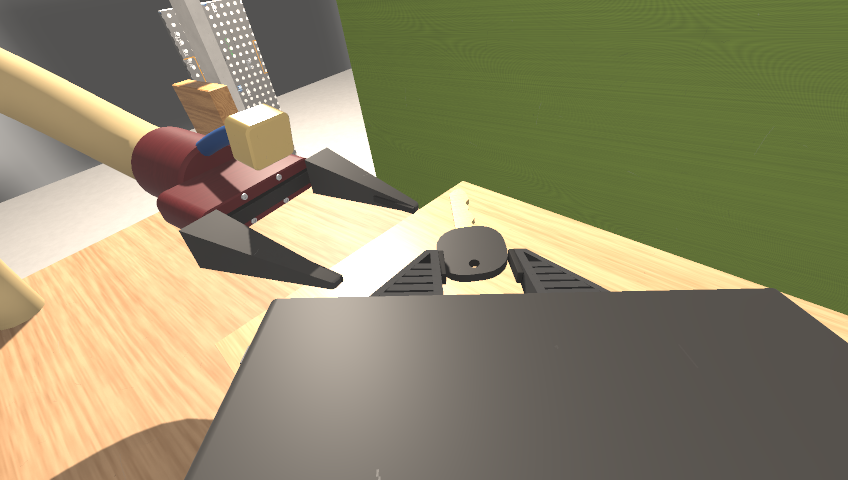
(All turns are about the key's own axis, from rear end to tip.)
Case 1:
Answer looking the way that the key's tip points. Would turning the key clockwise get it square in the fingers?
Yes
